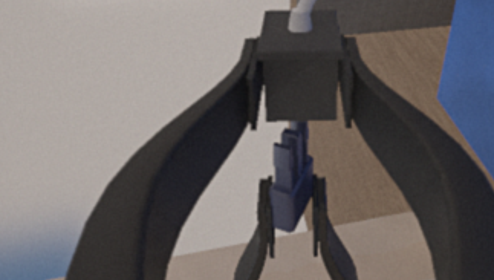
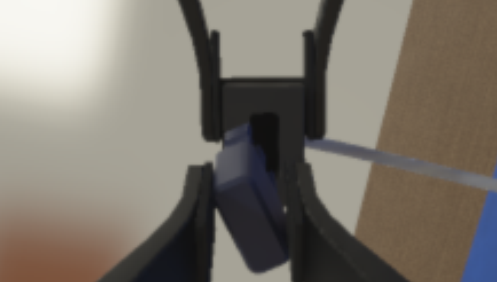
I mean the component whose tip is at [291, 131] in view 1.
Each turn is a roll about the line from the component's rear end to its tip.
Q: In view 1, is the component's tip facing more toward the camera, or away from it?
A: toward

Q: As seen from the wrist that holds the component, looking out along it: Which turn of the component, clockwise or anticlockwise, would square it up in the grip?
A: clockwise

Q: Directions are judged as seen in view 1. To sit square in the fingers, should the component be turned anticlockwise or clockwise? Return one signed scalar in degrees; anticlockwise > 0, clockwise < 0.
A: +24
